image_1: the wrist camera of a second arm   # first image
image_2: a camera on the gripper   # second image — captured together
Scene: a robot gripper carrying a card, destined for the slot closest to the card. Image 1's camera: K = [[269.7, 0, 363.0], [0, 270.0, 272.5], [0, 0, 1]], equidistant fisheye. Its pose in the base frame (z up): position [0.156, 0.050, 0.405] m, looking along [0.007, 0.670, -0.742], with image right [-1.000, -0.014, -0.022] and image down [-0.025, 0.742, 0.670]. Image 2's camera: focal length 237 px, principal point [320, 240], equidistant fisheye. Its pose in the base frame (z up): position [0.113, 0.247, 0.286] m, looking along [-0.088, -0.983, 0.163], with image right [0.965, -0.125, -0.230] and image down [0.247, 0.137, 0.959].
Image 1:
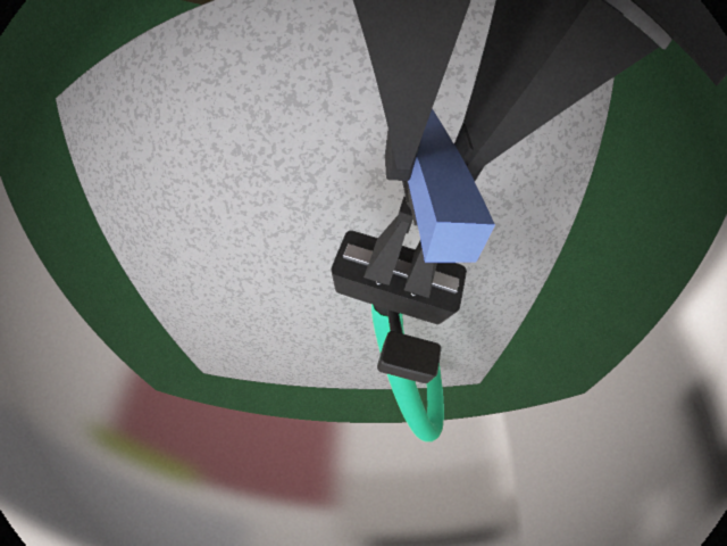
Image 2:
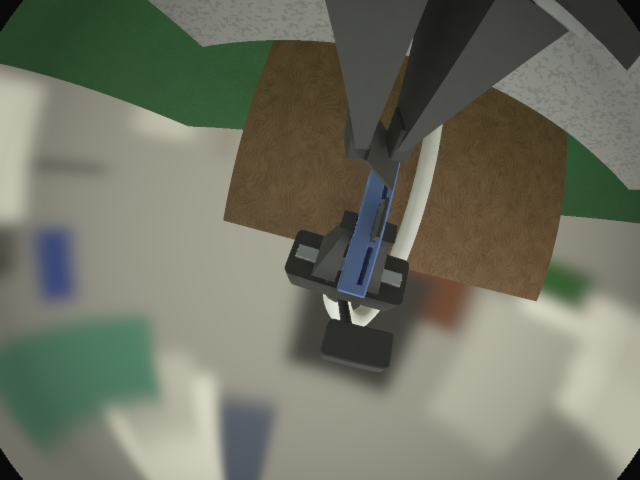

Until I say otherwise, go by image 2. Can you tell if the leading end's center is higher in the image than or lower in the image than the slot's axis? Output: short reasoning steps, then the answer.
Leading end at [395, 171], slot at [387, 181]
Gap along the axis ≈ 26.6 mm
Pushed straight in, it lands at [386, 185]
Its miss has a component of 3.7 px down in the image
Scale that way ≈ 1.43 px/mm
Offset = 3.7 / 1.43 = 2.6 mm
=> Lower
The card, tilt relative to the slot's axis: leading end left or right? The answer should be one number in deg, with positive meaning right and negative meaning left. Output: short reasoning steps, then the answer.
Leading end at [395, 171]
20 mm back along its center line: [381, 151]
If it were straight, that would be at [405, 156]
The difference has a component of 21.4 px left
At about 1.99 px/mm, that's 21.4 / 1.99 = 10.8 mm
Its tail end leans asin(10.8 / 20) = 33° that way, so its leading end points right
=> 33
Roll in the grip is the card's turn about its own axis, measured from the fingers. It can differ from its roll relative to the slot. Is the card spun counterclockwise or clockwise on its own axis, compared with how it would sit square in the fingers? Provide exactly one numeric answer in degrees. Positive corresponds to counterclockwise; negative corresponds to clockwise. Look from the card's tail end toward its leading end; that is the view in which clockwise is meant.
-24
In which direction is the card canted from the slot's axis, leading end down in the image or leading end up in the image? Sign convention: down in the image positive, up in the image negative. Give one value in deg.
10
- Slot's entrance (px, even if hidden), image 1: [409, 147]
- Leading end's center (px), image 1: [405, 189]
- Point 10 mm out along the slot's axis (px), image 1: [407, 163]
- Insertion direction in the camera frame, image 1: [0.01, -0.57, -0.82]
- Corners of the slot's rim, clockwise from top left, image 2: [389, 164], [393, 165], [385, 199], [381, 198]
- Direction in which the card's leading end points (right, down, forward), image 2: [0.59, 0.24, 0.77]
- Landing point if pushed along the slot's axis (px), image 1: [410, 150]
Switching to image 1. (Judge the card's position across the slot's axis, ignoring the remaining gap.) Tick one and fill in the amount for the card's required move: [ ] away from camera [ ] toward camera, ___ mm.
Away from camera, 2.7 mm
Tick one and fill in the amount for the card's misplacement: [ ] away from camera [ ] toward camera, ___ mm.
Toward camera, 2.7 mm
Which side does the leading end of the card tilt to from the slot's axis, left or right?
Left
